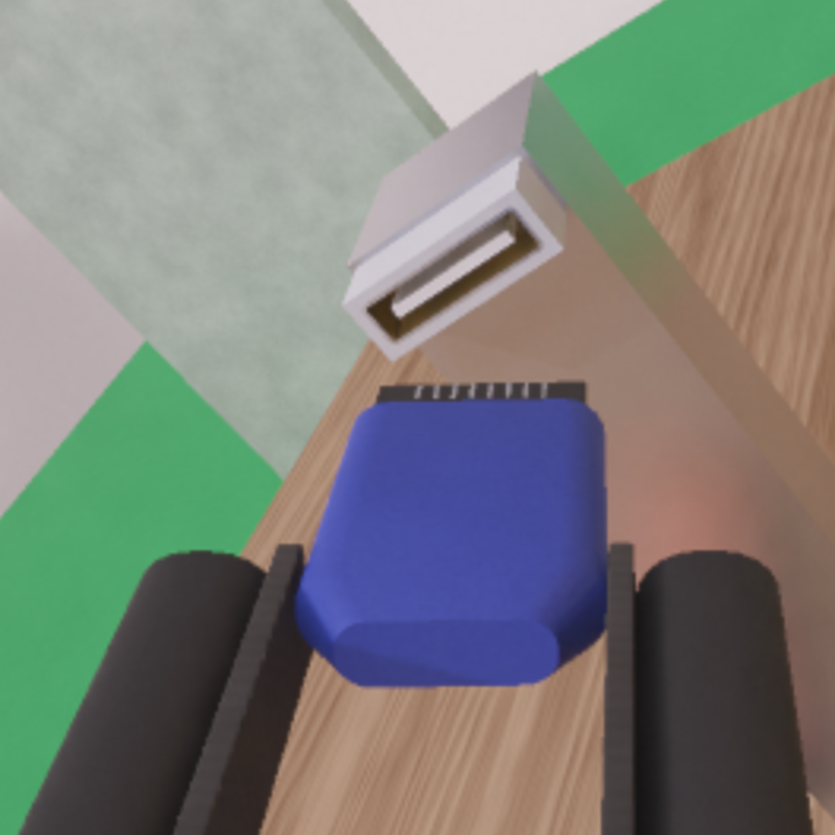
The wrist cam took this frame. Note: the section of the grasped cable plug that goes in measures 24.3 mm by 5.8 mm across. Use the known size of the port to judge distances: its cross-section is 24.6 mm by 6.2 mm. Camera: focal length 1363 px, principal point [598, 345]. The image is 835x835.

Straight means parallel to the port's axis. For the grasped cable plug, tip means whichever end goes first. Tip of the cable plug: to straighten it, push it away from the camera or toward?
Toward
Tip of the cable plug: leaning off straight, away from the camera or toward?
Away
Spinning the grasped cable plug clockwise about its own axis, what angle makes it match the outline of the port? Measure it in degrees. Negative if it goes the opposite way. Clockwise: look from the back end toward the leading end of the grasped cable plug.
-35
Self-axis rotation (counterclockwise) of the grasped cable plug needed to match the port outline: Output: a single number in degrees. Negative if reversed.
35
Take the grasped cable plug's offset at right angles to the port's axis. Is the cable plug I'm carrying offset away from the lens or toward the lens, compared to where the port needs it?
It's offset away from the lens.
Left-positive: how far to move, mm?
7.2 mm
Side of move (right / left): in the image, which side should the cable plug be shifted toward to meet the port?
Left
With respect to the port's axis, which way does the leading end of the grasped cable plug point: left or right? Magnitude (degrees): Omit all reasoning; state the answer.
0 deg
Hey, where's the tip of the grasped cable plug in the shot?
[484, 404]
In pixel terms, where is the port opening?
[451, 277]
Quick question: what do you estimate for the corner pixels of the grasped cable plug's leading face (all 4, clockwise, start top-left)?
[379, 384], [586, 380], [587, 424], [383, 427]
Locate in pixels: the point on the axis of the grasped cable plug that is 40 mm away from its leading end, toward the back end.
[453, 604]
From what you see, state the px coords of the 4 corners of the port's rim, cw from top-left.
[364, 309], [511, 209], [540, 245], [394, 342]
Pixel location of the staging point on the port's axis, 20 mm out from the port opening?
[433, 350]
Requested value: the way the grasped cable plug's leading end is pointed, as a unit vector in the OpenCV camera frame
[-0.01, -0.42, 0.91]
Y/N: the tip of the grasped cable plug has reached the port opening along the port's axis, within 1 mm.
no
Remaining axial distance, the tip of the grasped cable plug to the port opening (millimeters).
23.1 mm
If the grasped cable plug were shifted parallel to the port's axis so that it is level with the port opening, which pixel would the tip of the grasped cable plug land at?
[499, 315]
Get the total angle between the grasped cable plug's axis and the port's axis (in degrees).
4 deg
